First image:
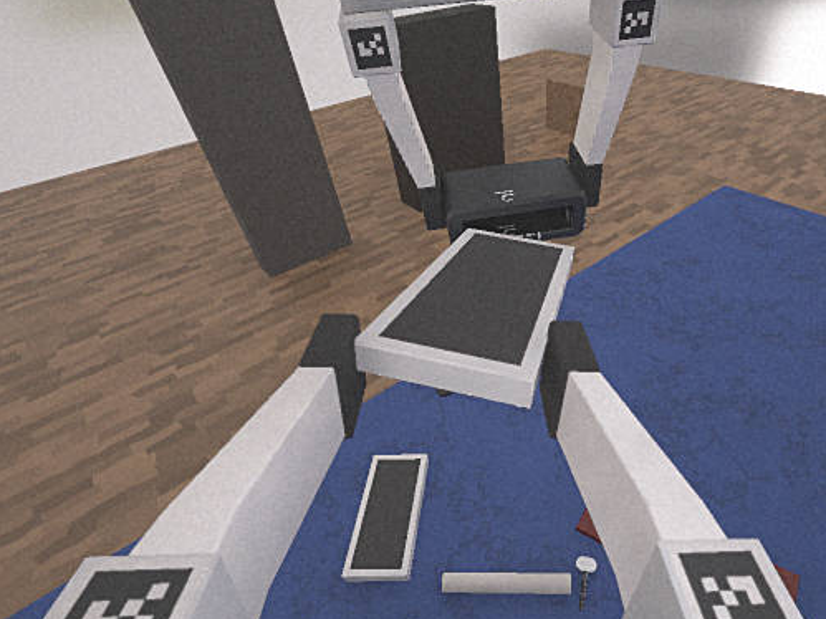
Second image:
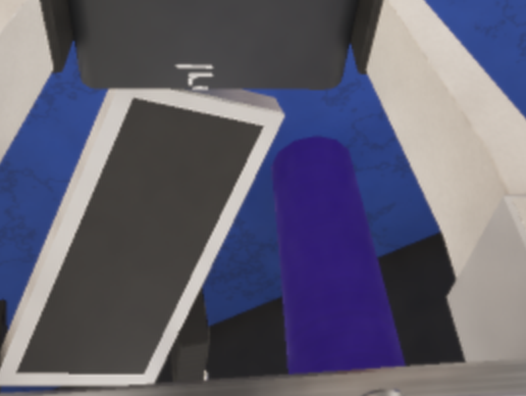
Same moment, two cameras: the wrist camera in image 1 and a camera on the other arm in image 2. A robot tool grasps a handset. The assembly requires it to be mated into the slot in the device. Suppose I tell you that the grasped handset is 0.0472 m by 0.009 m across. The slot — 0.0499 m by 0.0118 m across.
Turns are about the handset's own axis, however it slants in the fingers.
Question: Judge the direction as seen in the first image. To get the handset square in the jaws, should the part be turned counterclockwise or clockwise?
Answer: Counterclockwise
